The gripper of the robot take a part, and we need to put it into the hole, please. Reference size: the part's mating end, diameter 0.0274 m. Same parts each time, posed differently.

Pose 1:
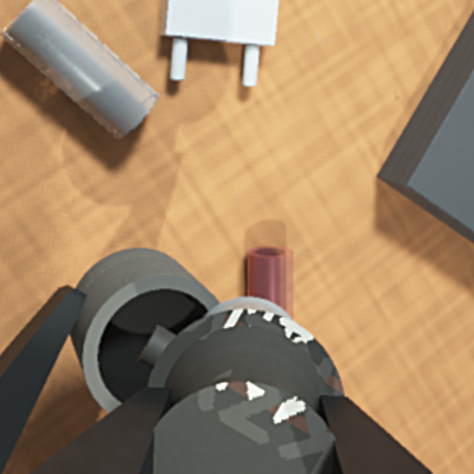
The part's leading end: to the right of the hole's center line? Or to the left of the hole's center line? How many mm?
20 mm right
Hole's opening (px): [159, 350]
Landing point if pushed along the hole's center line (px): [238, 343]
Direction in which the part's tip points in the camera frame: [0.02, -0.01, 1.00]

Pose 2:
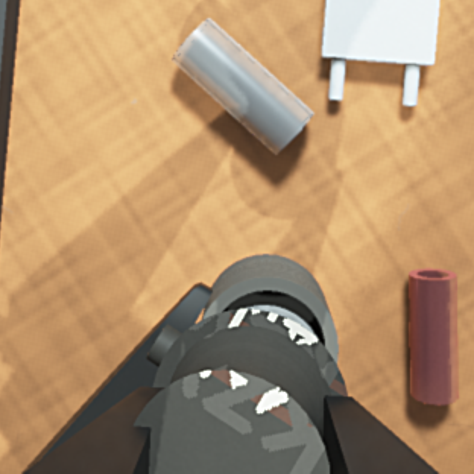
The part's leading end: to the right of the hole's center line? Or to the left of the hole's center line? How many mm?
0 mm
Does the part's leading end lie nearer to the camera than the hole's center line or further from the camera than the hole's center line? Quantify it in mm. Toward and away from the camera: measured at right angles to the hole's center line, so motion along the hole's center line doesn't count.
0 mm
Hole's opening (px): [267, 348]
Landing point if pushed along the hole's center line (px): [266, 346]
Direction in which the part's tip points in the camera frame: [0.14, 0.05, 0.99]

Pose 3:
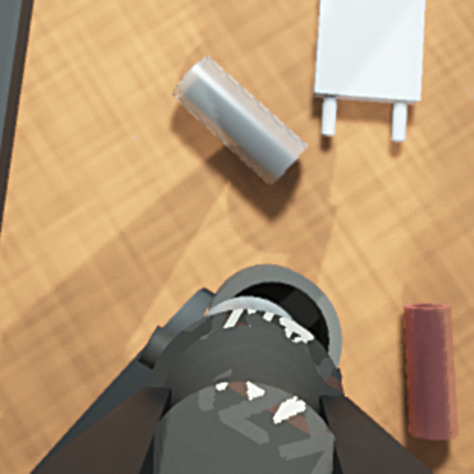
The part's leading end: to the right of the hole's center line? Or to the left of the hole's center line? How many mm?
7 mm left
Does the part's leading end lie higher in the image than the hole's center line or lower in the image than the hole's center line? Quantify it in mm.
1 mm lower
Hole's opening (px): [272, 340]
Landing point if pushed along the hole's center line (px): [246, 344]
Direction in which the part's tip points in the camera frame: [0.02, -0.01, 1.00]

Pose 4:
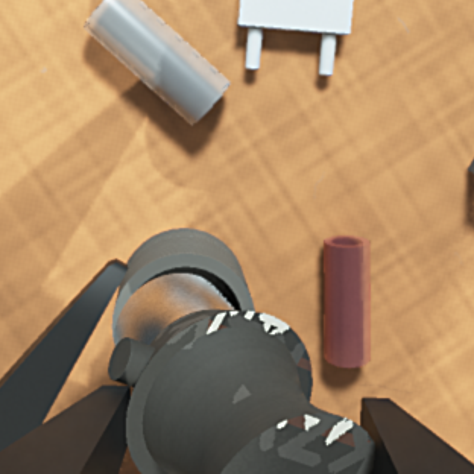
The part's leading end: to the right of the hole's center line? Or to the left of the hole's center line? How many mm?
4 mm left
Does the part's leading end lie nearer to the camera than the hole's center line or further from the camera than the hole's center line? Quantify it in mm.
4 mm nearer
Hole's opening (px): [184, 324]
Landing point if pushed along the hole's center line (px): [169, 308]
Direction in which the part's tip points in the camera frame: [-0.40, -0.20, 0.89]
